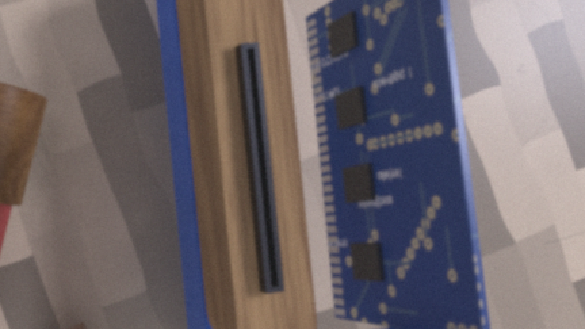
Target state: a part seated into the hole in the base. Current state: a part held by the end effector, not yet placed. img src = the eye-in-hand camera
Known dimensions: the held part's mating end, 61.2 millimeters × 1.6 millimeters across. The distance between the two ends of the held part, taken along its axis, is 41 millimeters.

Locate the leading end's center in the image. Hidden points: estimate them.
[322, 162]
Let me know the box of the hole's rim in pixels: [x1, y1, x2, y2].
[247, 50, 278, 284]
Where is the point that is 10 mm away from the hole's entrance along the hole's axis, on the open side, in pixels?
[277, 165]
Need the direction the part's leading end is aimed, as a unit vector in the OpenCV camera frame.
[-0.27, 0.15, 0.95]
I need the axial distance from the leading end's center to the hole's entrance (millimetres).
38.5
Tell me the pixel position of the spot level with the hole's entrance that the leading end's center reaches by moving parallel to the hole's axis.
[257, 167]
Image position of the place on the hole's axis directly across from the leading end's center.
[329, 162]
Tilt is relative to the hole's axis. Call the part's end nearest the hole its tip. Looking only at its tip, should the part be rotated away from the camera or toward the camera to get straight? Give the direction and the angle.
Away from the camera, 5°
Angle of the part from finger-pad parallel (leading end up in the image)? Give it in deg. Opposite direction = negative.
-7
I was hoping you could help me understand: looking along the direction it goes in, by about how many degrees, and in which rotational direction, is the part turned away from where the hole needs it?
3° clockwise
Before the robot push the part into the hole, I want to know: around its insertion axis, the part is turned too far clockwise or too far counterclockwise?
Too far clockwise
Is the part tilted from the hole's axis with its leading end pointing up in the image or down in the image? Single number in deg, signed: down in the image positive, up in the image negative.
5
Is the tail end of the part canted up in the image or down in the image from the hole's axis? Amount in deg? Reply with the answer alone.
5° up
